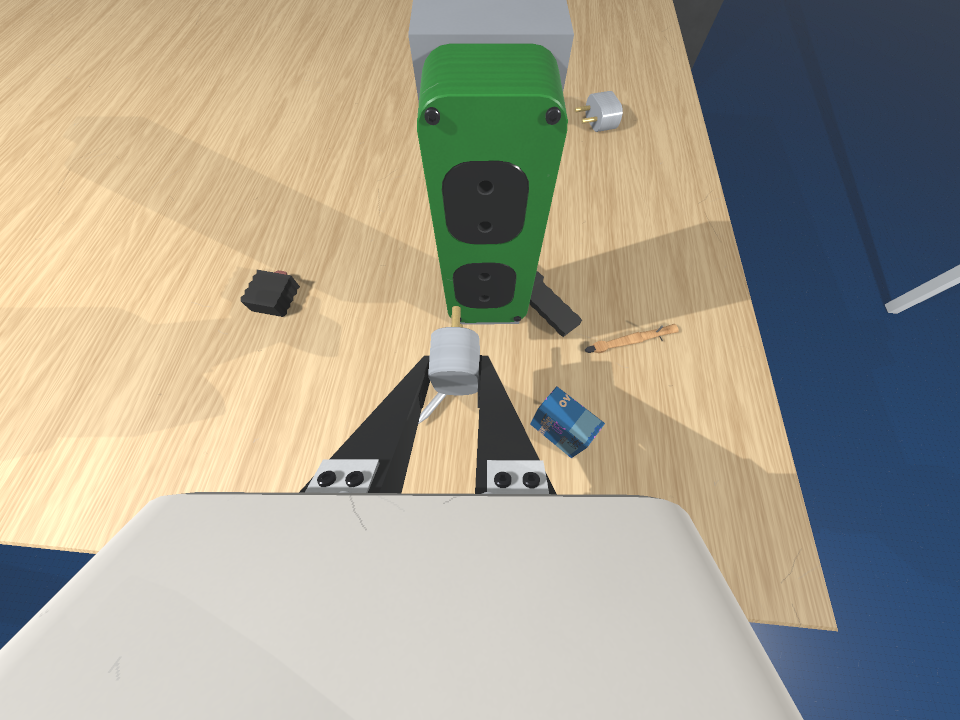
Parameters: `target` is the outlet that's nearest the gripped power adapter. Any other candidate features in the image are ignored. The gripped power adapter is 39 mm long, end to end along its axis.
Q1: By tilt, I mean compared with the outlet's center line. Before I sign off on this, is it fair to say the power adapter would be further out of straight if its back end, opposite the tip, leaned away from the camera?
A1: Yes
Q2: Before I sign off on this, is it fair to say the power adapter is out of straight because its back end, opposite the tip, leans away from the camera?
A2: Yes
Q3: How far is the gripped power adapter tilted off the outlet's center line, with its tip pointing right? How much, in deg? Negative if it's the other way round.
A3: 1
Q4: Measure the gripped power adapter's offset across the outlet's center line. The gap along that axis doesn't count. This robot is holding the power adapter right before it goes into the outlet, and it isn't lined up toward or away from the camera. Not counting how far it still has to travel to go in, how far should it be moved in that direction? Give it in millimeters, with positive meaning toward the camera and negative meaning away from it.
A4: +10.4 mm
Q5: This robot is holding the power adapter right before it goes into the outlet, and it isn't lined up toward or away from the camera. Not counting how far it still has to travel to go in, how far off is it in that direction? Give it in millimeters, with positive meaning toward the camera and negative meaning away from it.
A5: -10.4 mm
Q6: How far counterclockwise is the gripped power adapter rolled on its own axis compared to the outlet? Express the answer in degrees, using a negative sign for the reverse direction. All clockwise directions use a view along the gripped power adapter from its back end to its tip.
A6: 1
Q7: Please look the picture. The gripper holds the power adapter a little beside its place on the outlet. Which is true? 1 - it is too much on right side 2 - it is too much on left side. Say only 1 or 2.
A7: 2
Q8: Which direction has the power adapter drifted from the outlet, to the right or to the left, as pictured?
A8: It has drifted to the left.
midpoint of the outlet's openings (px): (484, 288)
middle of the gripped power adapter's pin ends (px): (457, 316)
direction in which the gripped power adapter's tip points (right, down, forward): [0.01, -0.93, 0.37]
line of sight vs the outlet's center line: 54°
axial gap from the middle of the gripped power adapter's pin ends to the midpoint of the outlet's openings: 11.2 mm
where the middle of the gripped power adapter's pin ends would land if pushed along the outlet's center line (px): (458, 299)
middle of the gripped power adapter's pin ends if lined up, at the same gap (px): (484, 306)
